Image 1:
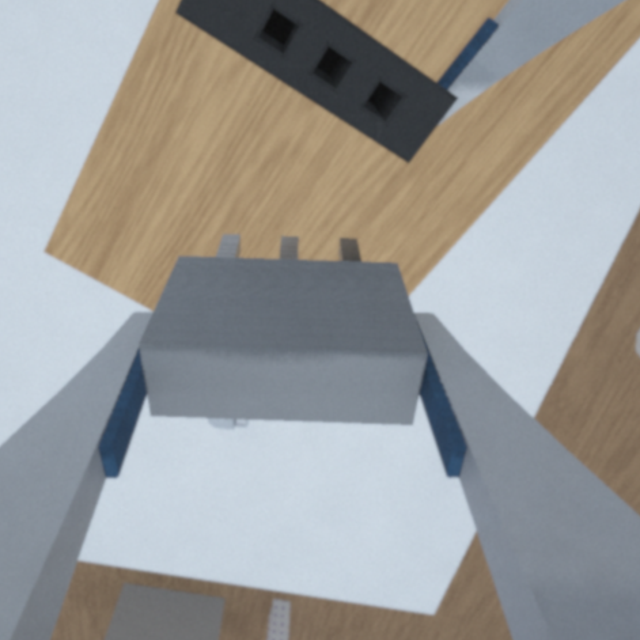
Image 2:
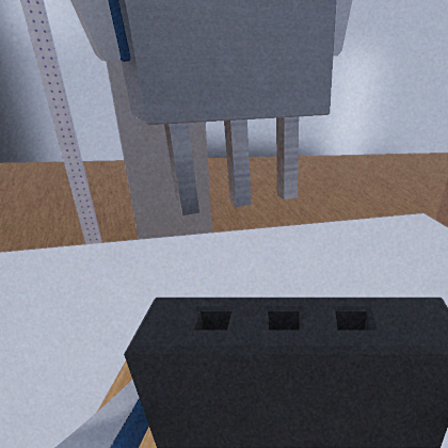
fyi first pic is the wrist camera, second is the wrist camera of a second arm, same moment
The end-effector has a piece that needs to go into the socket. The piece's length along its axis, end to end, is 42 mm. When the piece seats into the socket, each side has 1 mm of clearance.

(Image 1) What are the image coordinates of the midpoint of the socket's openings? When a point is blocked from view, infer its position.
(332, 68)
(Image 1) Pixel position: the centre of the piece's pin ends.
(289, 244)
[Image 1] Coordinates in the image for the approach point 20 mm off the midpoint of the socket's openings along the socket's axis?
(343, 85)
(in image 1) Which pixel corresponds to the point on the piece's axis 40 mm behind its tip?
(282, 378)
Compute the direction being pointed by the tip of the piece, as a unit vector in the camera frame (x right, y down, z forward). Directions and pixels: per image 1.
[0.02, -0.49, 0.87]
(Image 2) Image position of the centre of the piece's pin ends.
(240, 203)
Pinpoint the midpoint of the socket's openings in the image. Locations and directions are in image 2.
(282, 317)
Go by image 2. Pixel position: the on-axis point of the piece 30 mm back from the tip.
(230, 40)
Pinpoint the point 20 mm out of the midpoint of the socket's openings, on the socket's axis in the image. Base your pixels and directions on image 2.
(279, 201)
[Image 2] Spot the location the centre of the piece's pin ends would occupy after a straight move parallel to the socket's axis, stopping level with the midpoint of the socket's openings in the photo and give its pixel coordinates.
(243, 237)
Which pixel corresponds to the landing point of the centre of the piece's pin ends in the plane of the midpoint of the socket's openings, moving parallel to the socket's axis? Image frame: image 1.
(289, 227)
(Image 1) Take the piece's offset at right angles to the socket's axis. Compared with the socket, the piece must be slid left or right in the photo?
Right
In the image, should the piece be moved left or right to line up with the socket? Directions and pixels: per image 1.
Right
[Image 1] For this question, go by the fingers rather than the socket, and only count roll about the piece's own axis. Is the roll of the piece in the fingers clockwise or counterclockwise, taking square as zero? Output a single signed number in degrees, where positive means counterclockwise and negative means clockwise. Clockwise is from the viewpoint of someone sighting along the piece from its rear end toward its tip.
-1
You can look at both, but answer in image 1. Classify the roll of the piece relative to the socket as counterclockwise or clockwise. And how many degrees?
counterclockwise, 30 degrees
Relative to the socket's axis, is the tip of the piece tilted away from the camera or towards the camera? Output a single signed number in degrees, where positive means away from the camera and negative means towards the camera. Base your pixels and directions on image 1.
-1
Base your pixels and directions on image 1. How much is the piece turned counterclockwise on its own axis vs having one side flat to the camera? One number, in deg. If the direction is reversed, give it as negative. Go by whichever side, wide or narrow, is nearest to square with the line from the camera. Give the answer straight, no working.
1
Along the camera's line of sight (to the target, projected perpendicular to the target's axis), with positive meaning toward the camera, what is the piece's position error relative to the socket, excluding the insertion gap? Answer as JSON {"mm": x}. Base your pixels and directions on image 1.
{"mm": -31}
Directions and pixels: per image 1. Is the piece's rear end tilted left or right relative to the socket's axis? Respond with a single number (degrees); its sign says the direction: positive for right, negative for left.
-2
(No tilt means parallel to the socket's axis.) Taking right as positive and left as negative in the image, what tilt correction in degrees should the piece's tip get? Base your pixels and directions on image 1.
-2°
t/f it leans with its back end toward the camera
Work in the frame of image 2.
false
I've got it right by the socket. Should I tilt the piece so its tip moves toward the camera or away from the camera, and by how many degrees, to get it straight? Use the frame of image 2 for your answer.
Tip away from the camera, 2°
